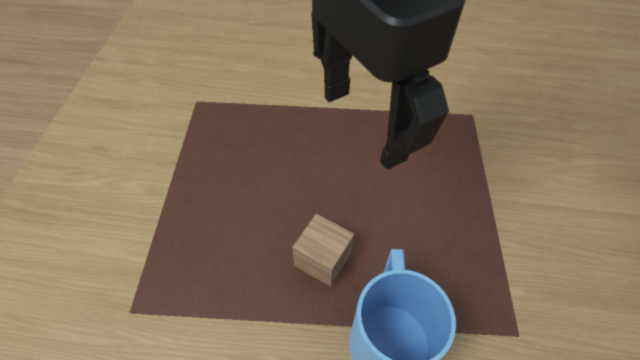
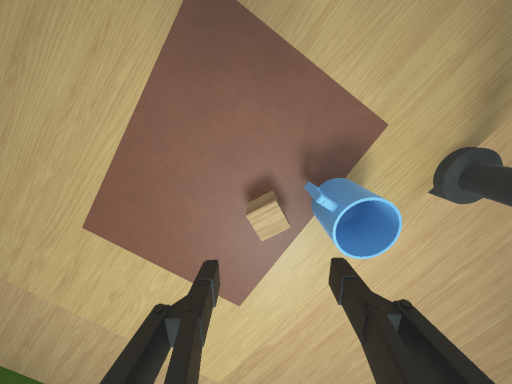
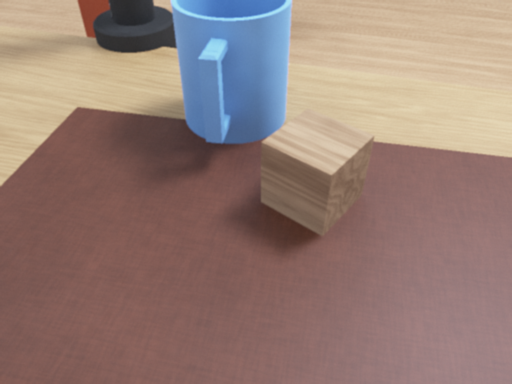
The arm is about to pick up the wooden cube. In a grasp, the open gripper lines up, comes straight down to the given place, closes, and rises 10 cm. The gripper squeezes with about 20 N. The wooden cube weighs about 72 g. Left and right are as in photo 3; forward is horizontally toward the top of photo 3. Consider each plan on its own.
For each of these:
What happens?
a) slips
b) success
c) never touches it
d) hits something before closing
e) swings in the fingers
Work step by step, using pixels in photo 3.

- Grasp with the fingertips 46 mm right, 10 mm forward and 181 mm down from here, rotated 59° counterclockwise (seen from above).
Open fingertips: [277, 178] and [397, 189]
Their height above the table: 24 mm
Way in: a finger hits the wooden cube at [277, 149].
Answer: d

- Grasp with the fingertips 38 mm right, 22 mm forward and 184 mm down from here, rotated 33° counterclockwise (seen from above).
Open fingertips: [273, 155] and [374, 196]
Their height above the table: 21 mm
Way in: clear.
The fingers overlap it by 29 mm from their tips.
Width at the pads: 50 mm
Once gripped, the pads press on it head-on.
Weight: about 72 g
Center of mass: [314, 170], 3 mm horizontally from the middle of where it's gripped
The pads can hold that.
Answer: b

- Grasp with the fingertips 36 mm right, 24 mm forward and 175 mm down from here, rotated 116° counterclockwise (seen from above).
Open fingertips: [282, 192] and [350, 137]
Their height above the table: 29 mm
Way in: clear.
The fingers overlap it by 20 mm from their tips.
Width at the pads: 49 mm
Once gripped, the pads press on it head-on.
Weight: about 72 g
Center of mass: [314, 170], 1 mm horizontally from the middle of where it's gripped
The pads can hold that.
Answer: b

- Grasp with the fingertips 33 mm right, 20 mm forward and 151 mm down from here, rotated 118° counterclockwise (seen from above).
Open fingertips: [281, 164] and [349, 109]
Their height above the table: 53 mm
Way in: clear.
Between the pads: nothing. They close 4 mm short of it.
Answer: c

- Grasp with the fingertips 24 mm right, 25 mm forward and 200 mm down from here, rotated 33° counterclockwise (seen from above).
Open fingertips: [252, 171] and [346, 213]
Their height above the table: 4 mm
Way in: a finger hits the mug at [217, 60].
Answer: d
